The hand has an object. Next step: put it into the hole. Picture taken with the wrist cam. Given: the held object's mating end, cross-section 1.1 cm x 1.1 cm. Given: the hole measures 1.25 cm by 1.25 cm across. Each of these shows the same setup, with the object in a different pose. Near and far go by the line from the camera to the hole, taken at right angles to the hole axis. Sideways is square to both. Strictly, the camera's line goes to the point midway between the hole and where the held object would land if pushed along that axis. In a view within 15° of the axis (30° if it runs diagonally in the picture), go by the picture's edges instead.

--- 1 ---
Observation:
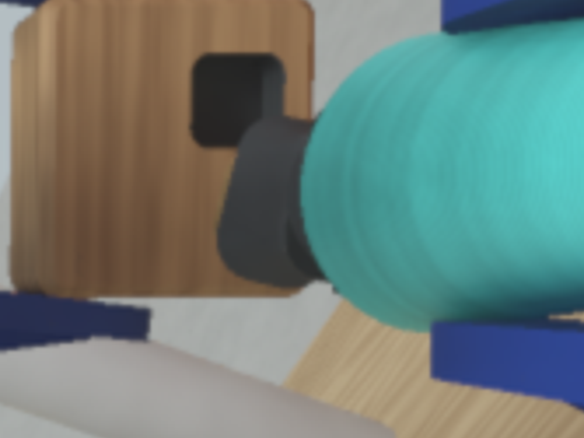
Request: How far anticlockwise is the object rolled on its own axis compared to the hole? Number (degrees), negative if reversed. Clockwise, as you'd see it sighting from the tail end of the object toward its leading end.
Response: -13
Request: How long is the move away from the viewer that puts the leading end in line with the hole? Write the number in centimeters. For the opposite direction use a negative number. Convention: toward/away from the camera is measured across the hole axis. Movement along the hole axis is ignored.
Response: 0.58
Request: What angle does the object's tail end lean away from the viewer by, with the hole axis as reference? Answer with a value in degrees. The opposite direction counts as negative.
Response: 0
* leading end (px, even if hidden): (260, 205)
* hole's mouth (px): (237, 100)
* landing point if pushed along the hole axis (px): (215, 211)

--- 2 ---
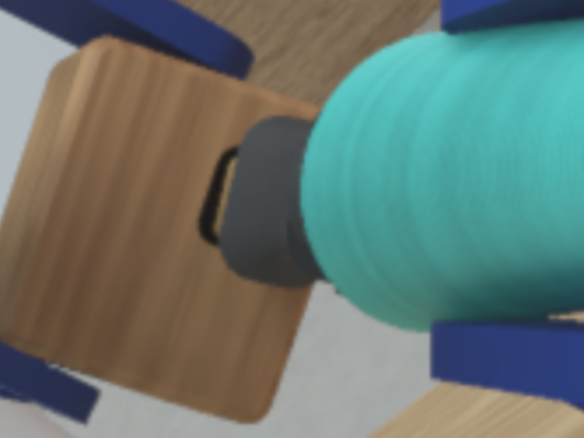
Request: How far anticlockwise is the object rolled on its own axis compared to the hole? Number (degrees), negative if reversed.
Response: 6
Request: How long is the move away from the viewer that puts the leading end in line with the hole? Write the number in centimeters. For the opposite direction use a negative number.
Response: -0.03
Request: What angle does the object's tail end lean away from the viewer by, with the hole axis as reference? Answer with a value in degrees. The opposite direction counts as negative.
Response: 0
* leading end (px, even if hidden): (262, 205)
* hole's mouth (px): (256, 205)
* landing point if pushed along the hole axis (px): (258, 206)

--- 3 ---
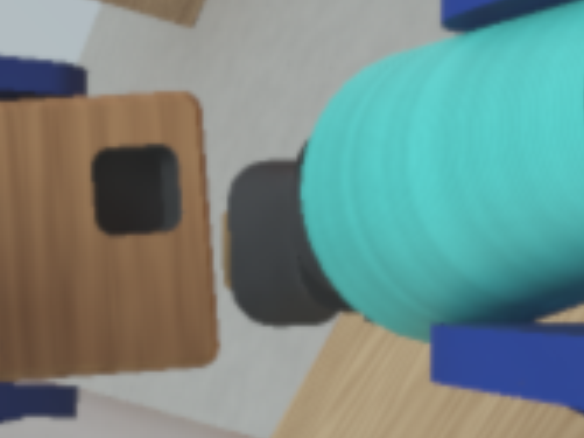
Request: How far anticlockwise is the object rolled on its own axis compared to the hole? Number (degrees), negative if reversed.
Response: -4
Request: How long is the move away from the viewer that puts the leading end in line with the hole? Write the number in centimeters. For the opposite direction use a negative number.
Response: -0.33
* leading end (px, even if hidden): (264, 250)
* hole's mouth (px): (136, 189)
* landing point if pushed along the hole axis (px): (182, 266)

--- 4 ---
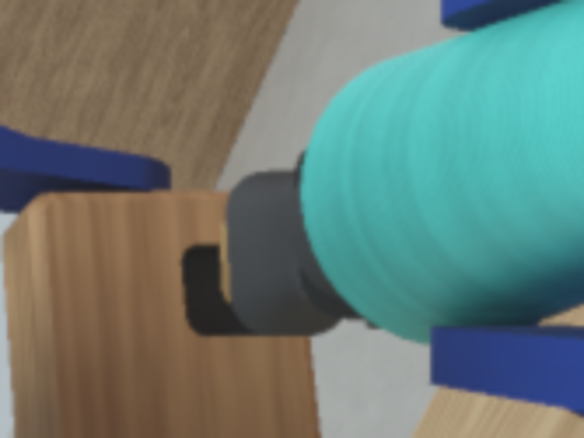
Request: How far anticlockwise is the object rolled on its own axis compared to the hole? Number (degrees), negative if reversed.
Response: -1
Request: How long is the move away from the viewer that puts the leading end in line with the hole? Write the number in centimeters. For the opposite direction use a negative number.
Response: 0.17
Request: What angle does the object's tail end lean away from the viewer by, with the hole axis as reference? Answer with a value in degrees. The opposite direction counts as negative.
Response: -2
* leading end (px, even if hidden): (263, 261)
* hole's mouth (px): (230, 289)
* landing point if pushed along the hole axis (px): (215, 286)

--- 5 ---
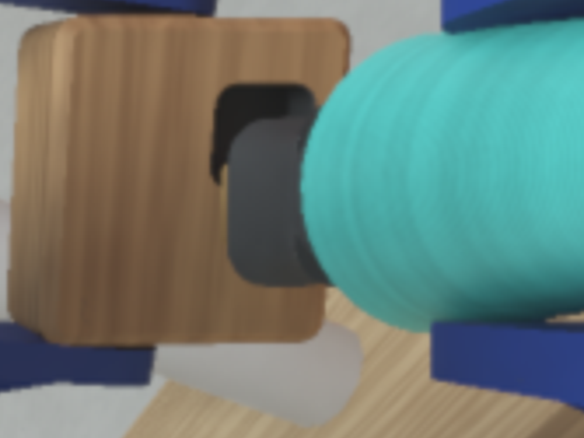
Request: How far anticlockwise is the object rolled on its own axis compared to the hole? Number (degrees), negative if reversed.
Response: 0
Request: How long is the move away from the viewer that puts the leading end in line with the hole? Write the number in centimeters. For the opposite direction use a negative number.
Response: -0.11
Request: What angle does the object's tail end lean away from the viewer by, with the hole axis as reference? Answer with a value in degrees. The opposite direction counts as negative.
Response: -3
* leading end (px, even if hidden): (262, 205)
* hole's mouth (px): (262, 136)
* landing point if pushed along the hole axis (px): (258, 205)

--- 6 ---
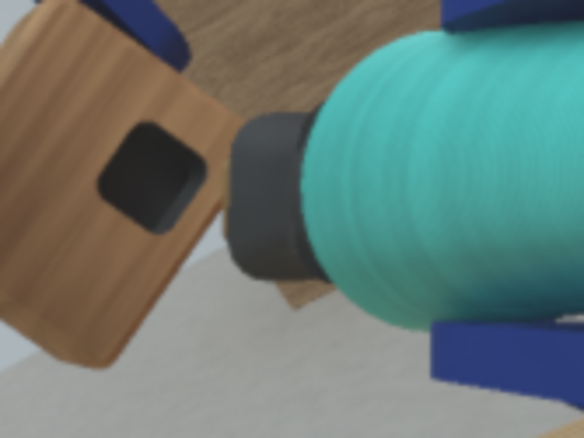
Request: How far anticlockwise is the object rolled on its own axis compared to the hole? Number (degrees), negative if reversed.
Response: 35
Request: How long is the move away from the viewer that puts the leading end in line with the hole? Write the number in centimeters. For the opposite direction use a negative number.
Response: -0.62
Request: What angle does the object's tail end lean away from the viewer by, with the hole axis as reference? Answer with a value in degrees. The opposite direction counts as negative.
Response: 0
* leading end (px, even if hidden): (263, 200)
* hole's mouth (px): (152, 177)
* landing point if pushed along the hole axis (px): (201, 208)

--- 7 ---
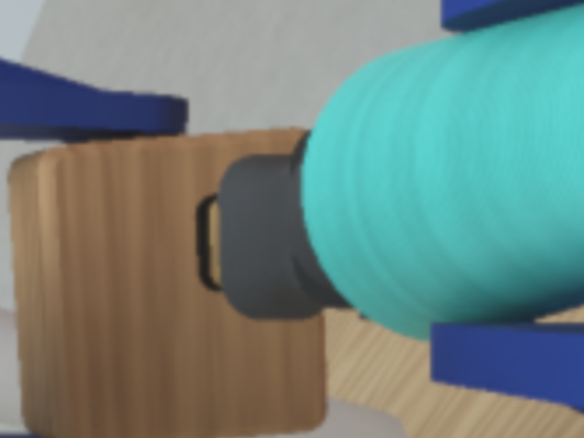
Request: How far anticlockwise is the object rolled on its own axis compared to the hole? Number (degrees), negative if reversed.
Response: -4
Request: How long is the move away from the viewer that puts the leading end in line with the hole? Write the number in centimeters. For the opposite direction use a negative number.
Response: 0.32
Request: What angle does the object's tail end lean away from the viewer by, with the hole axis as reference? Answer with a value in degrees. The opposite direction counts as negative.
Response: 1
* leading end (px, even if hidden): (251, 244)
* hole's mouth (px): (244, 240)
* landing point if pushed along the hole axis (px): (220, 244)

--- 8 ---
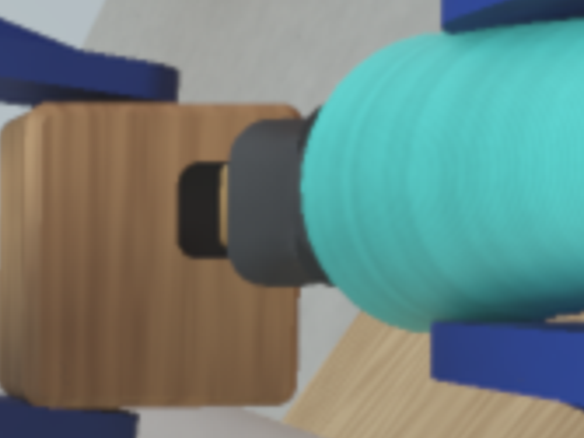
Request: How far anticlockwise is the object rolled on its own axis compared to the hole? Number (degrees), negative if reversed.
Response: 0
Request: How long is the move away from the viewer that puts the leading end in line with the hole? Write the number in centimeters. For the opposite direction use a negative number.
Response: 0.00
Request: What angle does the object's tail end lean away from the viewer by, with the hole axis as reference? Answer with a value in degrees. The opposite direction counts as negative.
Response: 0
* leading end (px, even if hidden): (262, 205)
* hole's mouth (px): (225, 210)
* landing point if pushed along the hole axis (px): (225, 210)
